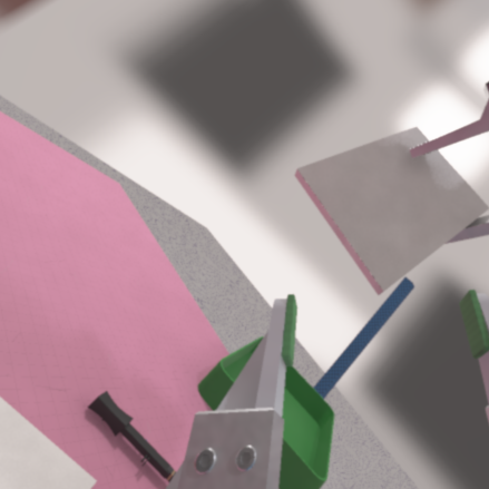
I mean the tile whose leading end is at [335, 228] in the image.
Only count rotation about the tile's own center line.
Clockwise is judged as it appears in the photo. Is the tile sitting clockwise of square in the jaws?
No
